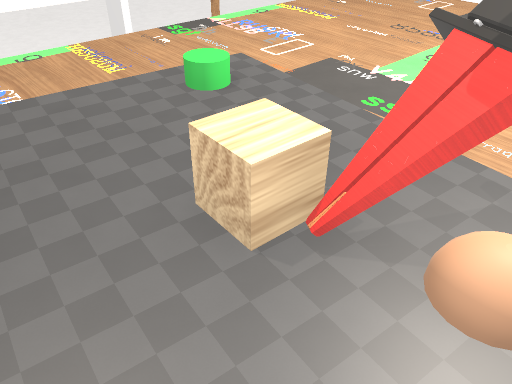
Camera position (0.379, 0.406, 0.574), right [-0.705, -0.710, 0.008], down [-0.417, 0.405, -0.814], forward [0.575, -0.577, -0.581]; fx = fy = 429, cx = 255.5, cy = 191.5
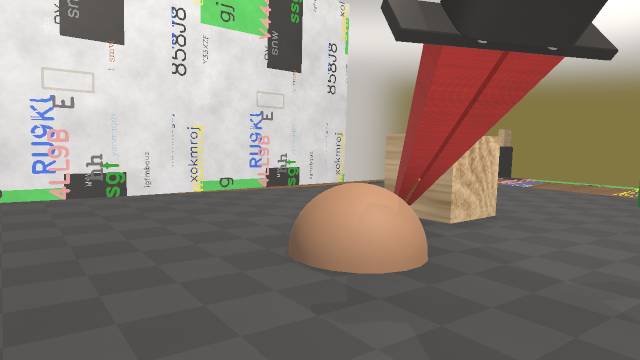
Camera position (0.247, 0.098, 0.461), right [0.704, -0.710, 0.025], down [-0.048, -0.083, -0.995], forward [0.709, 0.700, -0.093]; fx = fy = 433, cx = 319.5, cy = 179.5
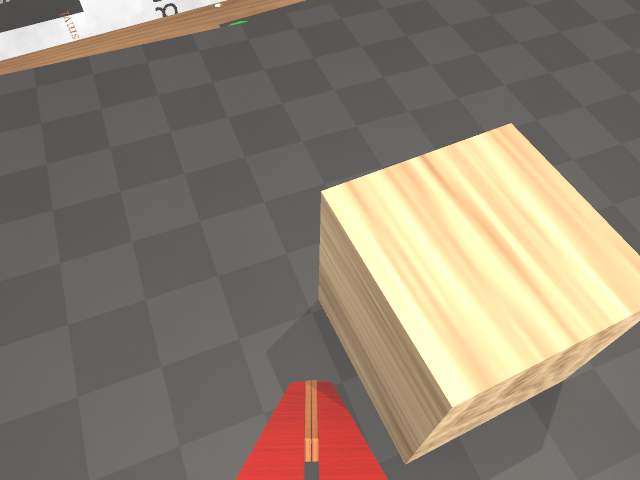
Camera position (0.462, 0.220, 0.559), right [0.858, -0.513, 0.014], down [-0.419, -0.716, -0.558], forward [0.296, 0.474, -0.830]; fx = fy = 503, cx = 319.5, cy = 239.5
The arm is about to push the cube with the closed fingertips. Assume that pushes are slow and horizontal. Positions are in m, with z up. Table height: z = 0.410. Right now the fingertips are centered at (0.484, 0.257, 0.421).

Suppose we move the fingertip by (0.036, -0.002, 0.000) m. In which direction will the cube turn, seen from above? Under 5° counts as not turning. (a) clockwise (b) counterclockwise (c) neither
c

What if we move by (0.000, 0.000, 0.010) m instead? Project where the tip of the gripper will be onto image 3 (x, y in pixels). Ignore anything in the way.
(311, 377)
